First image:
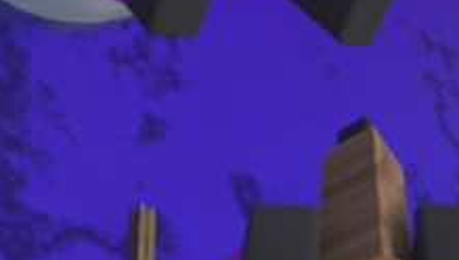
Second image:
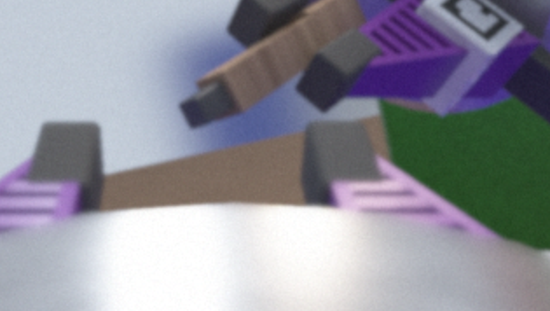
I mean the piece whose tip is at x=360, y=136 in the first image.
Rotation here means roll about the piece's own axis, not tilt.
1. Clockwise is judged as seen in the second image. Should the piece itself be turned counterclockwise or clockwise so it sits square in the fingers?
counterclockwise
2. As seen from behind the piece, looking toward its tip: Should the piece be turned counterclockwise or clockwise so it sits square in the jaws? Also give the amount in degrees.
32° clockwise
